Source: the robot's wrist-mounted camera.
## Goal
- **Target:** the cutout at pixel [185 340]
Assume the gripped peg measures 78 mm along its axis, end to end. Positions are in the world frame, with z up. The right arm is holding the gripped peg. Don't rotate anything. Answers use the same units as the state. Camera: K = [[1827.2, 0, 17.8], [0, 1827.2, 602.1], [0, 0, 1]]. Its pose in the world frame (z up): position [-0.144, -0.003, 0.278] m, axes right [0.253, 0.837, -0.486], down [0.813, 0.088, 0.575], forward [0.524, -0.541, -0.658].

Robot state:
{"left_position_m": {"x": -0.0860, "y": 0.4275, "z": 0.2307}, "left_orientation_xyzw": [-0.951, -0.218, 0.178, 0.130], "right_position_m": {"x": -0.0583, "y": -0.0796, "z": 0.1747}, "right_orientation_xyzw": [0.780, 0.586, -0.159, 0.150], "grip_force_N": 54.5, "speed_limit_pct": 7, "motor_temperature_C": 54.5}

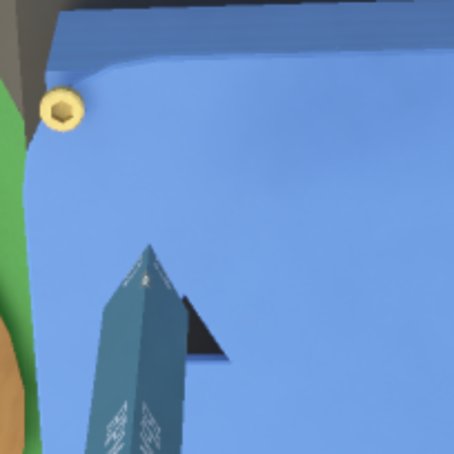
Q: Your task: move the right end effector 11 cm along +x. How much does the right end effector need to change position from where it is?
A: {"x": 0.1100, "y": 0.0000, "z": 0.0000}
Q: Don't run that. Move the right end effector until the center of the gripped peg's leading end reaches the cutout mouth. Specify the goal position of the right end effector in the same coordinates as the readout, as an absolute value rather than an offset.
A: {"x": -0.0415, "y": -0.0878, "z": 0.1558}
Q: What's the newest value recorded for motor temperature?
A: 54.5 C
